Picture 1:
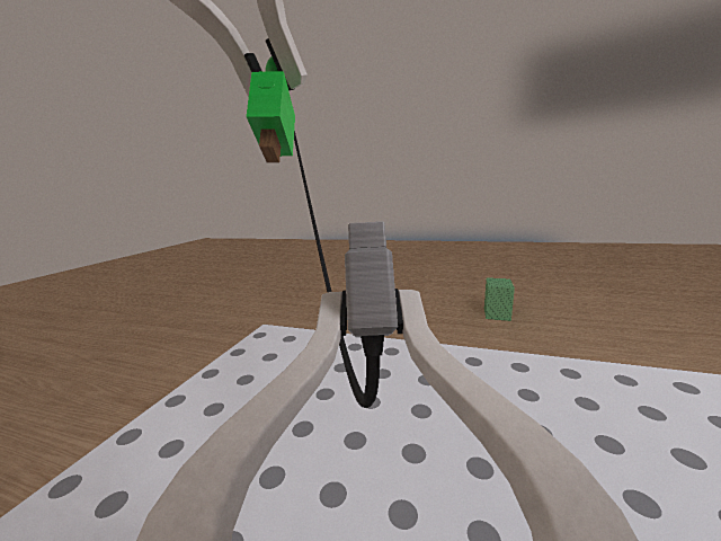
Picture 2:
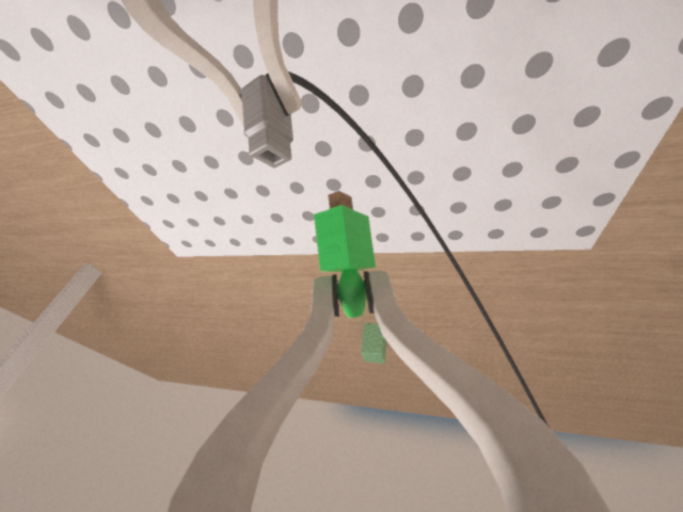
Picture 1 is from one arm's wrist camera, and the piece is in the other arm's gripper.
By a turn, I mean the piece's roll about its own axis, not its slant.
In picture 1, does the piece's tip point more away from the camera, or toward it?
toward
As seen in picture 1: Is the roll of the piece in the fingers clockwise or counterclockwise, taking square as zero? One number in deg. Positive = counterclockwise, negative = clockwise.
-29
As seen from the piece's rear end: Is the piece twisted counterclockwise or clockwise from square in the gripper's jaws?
counterclockwise
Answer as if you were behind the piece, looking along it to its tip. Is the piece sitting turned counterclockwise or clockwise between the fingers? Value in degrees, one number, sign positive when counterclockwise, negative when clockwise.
29
